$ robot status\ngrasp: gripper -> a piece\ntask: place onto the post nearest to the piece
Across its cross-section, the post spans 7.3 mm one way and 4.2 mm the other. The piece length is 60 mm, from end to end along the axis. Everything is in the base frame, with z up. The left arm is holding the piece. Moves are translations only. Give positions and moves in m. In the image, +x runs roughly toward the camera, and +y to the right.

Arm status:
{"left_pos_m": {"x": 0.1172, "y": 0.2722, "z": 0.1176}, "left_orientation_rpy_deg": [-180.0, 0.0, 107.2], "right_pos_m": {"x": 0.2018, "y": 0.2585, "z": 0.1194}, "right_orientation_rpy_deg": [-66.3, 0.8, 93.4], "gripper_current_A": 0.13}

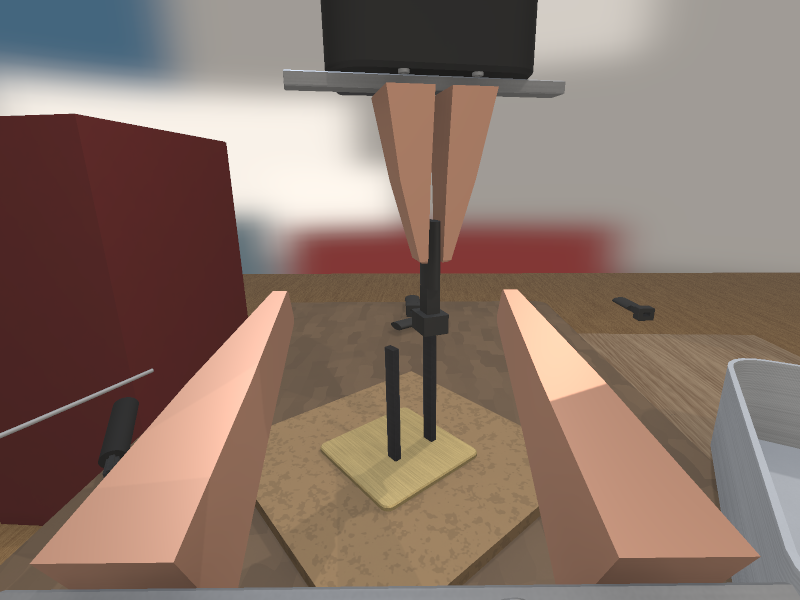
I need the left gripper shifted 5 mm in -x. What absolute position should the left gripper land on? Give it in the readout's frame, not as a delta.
{"x": 0.1122, "y": 0.2722, "z": 0.1176}

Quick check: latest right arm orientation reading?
[-66.3, 0.8, 93.4]
